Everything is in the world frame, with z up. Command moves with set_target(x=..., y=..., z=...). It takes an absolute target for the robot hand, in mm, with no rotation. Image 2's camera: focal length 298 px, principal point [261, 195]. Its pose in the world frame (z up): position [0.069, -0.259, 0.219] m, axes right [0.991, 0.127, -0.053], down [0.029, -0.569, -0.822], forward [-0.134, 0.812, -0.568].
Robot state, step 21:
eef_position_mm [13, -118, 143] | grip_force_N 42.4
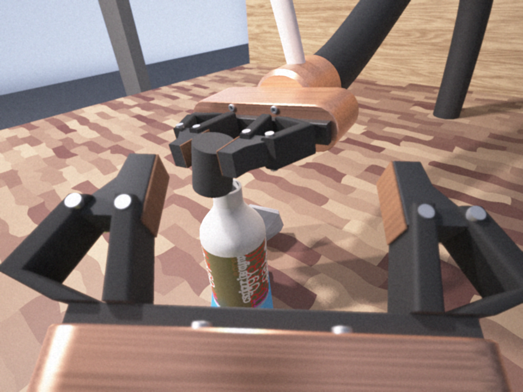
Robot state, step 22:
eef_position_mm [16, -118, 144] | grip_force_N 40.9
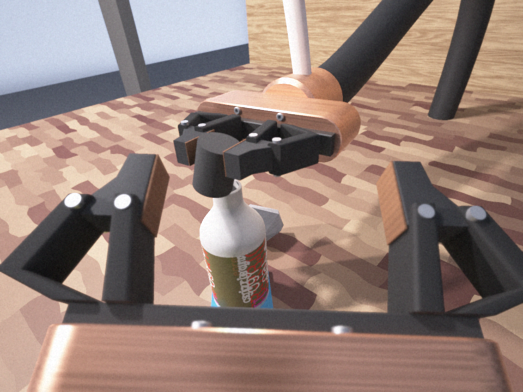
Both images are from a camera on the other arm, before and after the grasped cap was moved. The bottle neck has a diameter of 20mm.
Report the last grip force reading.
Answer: 40.9 N
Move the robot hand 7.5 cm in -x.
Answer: set_target(x=-59, y=-118, z=144)
